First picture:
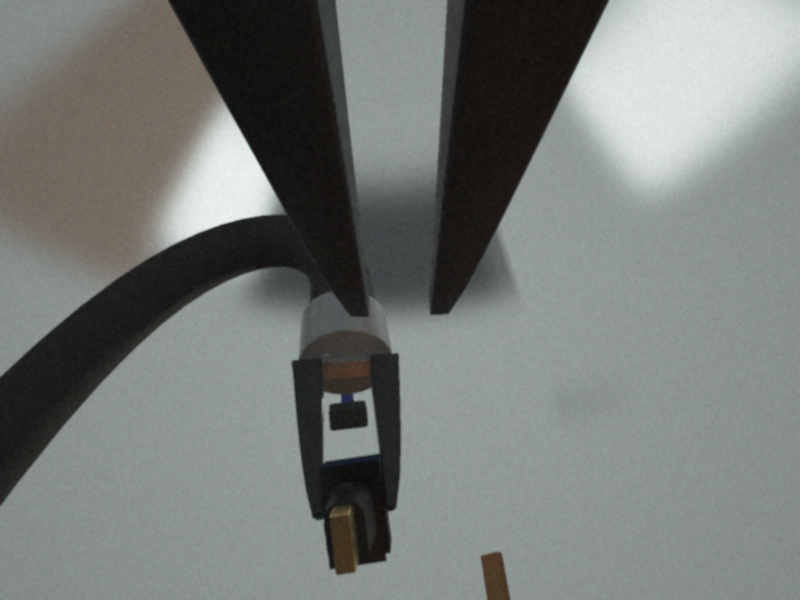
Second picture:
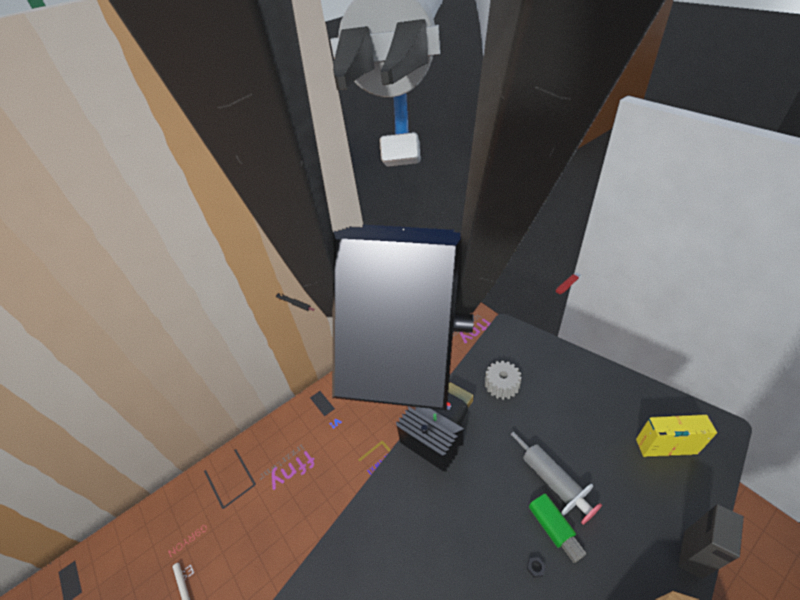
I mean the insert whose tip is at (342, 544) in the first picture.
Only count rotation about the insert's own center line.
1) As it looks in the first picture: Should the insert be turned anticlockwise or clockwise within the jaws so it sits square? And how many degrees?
4° clockwise
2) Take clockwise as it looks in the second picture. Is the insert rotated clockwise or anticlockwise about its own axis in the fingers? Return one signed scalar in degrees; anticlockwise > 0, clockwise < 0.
-4
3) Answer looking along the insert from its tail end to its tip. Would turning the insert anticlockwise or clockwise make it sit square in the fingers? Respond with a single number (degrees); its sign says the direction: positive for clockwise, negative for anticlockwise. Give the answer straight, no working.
-4
